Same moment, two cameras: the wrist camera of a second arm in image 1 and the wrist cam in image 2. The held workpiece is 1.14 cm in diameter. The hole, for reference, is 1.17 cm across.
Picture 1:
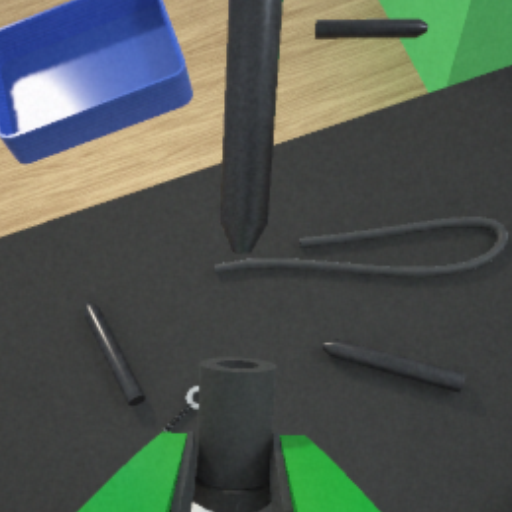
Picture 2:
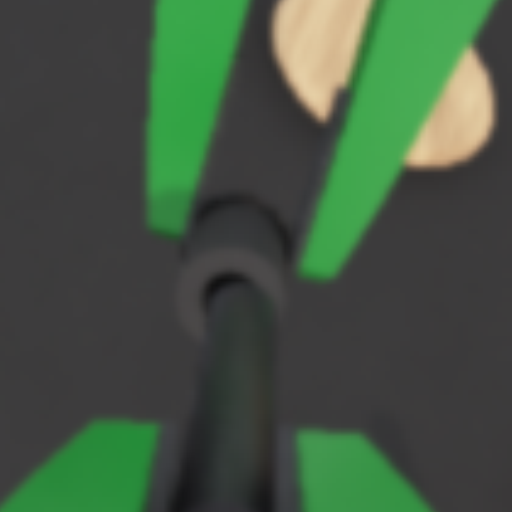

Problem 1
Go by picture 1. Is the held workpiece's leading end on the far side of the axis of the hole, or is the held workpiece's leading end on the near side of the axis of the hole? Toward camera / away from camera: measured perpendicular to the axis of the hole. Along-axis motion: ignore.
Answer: Near side
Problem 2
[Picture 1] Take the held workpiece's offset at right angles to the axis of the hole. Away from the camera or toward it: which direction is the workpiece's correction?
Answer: Away from the camera.
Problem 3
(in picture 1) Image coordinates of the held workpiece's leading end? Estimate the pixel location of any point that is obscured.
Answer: [241, 252]
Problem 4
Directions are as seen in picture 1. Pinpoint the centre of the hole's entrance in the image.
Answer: [238, 364]
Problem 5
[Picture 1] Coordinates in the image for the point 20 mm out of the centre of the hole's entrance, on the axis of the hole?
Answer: [241, 289]
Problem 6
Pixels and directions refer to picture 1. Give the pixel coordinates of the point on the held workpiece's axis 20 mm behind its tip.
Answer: [247, 160]
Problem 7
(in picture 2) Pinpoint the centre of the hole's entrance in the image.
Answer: [230, 300]
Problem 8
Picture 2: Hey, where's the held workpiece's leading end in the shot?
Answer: [243, 302]
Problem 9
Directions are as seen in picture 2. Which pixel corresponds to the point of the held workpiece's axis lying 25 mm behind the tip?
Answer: [238, 356]
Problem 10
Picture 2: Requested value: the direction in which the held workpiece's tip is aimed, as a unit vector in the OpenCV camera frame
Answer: [0.04, -0.36, 0.93]
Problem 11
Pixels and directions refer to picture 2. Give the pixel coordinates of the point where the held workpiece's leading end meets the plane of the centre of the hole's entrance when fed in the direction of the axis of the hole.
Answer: [246, 254]
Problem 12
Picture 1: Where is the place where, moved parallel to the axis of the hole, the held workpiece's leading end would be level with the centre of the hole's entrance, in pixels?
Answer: [236, 371]
